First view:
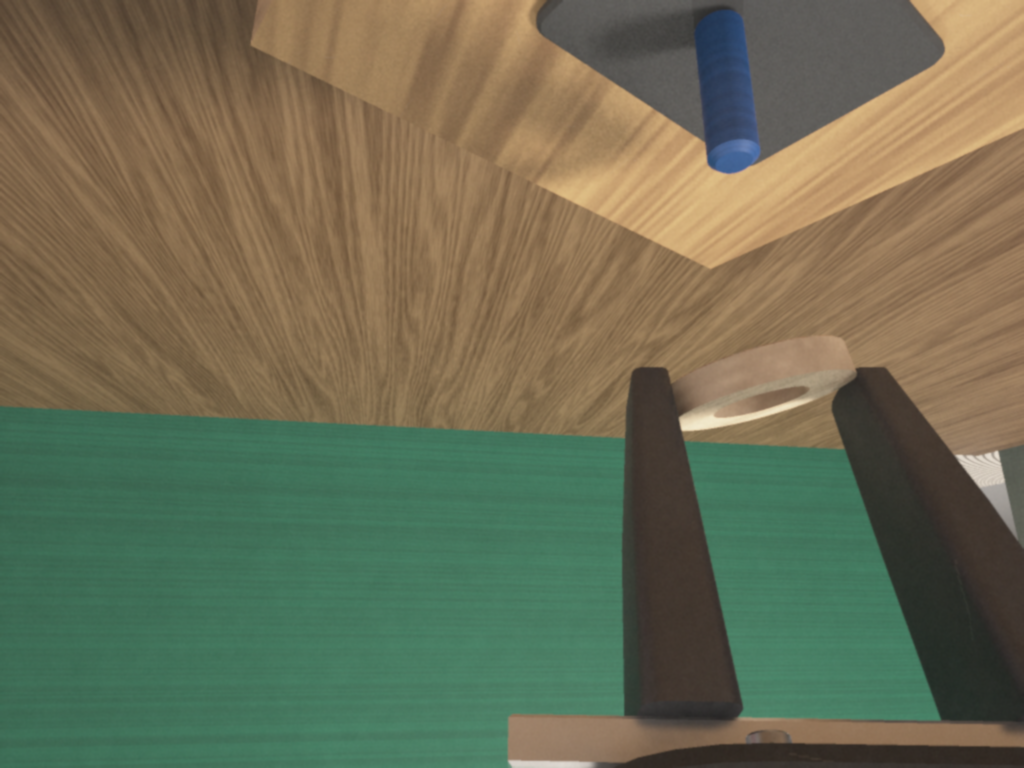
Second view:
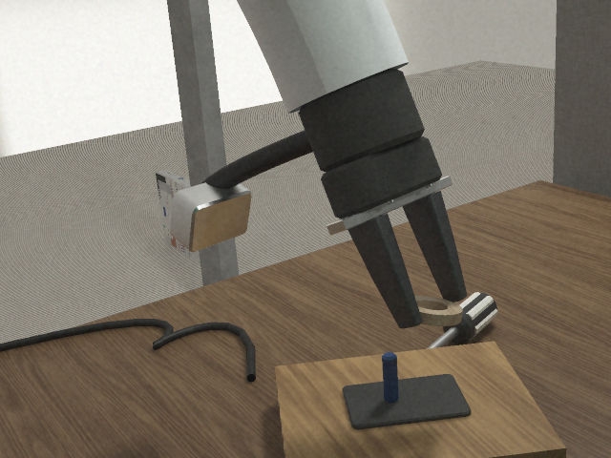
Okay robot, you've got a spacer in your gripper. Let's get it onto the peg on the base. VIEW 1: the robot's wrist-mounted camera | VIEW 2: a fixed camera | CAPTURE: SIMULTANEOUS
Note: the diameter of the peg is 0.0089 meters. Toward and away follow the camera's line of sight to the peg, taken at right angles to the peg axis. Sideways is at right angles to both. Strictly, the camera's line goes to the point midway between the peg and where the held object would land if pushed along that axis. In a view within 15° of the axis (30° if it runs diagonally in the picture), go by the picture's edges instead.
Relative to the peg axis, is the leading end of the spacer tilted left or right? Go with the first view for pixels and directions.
Left
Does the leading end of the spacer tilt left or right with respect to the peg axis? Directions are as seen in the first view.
Left
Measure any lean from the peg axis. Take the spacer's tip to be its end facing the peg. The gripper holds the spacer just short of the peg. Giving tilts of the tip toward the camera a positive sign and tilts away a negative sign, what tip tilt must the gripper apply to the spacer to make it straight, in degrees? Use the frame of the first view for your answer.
-5.7°
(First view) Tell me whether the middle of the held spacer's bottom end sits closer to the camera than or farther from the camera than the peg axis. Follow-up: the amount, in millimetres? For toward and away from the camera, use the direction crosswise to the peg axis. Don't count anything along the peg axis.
27 mm farther
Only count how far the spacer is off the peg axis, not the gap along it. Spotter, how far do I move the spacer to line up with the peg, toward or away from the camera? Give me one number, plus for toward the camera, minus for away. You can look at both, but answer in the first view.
+27 mm
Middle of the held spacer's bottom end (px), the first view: [750, 371]
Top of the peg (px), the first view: [733, 162]
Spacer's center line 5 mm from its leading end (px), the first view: [758, 395]
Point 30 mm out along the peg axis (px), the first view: [752, 320]
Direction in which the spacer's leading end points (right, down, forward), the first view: [-0.21, -0.93, 0.29]
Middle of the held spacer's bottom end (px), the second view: [430, 316]
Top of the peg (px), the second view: [389, 354]
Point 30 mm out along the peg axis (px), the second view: [387, 308]
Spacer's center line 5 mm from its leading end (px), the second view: [431, 307]
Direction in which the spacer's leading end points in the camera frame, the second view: [-0.10, 0.98, 0.20]
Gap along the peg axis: 30 mm
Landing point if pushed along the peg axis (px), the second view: [431, 362]
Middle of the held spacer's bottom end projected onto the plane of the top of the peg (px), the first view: [735, 239]
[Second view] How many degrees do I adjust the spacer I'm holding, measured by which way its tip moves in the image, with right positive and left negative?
9.2°
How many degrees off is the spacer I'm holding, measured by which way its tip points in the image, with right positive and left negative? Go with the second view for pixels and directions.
-9.2°
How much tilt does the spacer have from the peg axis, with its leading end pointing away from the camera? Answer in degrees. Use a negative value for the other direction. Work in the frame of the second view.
-8.8
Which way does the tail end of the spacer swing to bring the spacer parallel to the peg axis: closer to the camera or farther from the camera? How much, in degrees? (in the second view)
8.8° closer
